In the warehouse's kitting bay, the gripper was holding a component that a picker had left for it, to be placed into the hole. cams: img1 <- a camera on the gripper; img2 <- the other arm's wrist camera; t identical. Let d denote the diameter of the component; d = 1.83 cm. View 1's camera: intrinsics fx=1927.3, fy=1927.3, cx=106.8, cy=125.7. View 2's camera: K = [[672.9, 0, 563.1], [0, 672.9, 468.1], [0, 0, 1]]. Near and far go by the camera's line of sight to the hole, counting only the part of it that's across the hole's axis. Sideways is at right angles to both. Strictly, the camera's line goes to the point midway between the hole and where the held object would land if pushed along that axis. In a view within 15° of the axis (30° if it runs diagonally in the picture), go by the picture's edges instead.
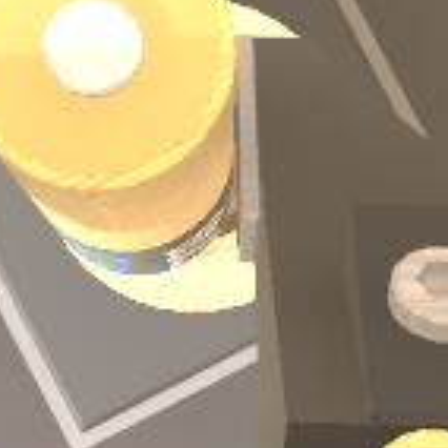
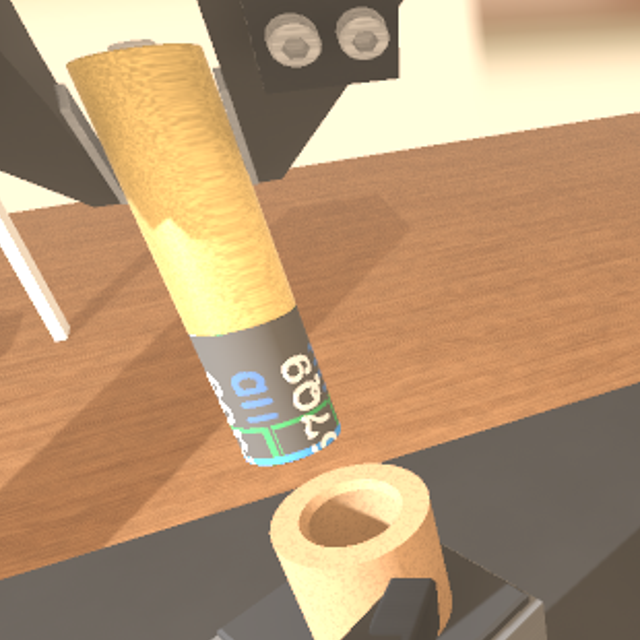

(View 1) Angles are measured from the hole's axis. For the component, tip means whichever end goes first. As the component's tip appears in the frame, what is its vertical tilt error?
Tip tilted down
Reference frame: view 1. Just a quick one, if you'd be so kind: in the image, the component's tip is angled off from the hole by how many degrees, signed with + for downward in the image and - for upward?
+10°
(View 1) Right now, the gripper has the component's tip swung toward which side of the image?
Right
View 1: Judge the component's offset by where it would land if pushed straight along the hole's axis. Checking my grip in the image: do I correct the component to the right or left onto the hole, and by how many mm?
Right, 6 mm
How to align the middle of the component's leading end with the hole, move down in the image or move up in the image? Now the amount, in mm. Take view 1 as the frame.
Up, 2 mm
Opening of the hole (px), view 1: (194, 154)
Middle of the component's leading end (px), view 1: (139, 183)
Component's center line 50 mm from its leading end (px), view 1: (108, 91)
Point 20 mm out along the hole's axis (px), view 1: (199, 158)
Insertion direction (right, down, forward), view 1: [0.02, 0.00, 1.00]
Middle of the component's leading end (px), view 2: (294, 442)
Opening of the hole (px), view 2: (351, 511)
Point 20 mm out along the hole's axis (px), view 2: (326, 437)
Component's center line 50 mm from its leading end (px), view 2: (180, 164)
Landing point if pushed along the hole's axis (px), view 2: (325, 526)
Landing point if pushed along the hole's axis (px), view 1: (139, 176)
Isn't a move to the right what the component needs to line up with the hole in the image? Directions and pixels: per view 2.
Yes
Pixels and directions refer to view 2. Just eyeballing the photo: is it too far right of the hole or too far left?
It's too far left.
